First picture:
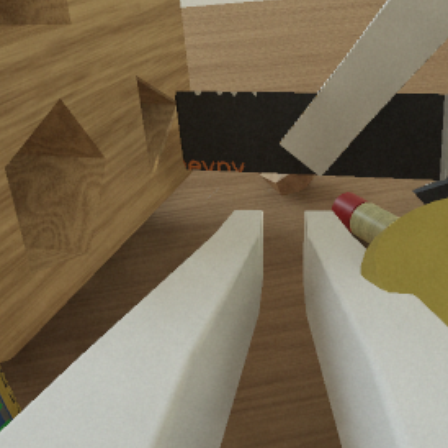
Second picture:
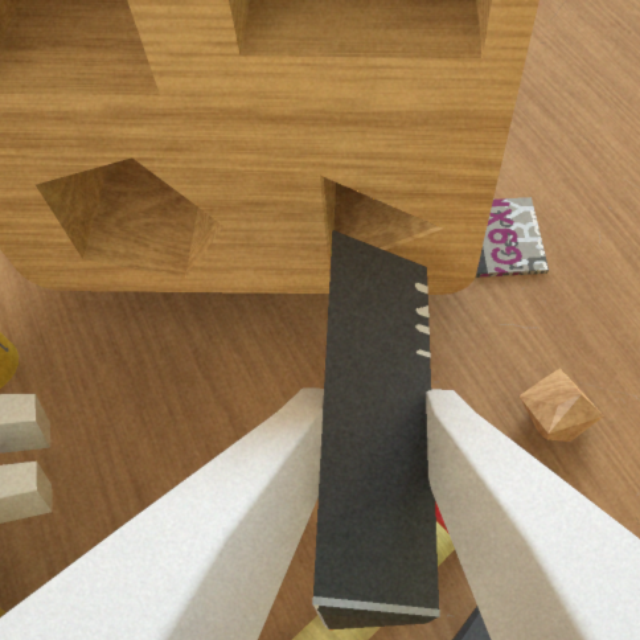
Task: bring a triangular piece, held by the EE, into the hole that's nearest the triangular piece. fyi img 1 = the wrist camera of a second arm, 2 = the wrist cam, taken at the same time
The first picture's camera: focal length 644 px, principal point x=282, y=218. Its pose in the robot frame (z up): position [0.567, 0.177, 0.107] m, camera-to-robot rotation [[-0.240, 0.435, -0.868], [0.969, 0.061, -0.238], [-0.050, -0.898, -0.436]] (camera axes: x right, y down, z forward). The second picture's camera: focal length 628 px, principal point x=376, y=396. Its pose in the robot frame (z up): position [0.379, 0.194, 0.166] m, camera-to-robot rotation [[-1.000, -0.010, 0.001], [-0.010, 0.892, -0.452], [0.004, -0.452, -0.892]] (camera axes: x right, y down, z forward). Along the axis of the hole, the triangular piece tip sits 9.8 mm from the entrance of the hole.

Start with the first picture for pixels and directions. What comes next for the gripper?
It's lined up and straight, so guide it straight in.
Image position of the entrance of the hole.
x=157, y=120
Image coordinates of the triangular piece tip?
x=186, y=124
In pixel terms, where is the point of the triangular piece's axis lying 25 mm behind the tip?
x=261, y=125
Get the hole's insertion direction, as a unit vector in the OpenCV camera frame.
[-0.97, -0.06, 0.24]
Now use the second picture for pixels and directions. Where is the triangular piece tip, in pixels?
x=366, y=262
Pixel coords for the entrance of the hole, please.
x=364, y=227
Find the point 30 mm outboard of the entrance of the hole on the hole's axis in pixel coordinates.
x=362, y=330
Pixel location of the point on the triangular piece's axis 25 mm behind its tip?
x=364, y=351
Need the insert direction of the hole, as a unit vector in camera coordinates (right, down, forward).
[0.01, -0.89, 0.45]
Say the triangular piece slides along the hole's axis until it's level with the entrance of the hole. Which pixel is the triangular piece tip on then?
x=366, y=231
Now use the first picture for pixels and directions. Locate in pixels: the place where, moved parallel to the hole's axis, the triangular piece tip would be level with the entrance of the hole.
x=158, y=123
